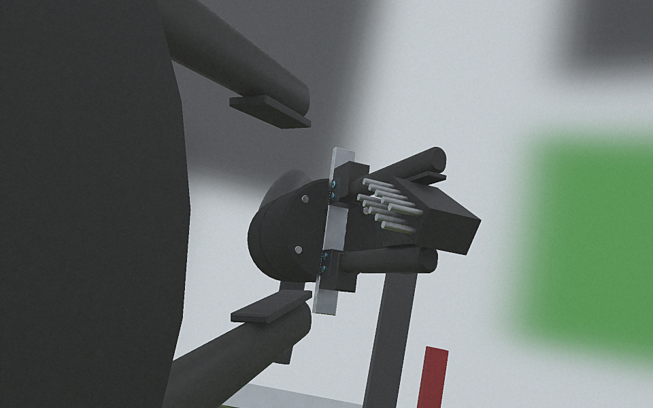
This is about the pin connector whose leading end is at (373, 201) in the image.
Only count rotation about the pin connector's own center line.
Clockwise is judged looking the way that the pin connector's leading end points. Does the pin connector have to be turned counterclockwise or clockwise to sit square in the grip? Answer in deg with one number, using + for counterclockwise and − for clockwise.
-29
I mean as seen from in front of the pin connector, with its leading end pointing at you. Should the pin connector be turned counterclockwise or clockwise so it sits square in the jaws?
Counterclockwise
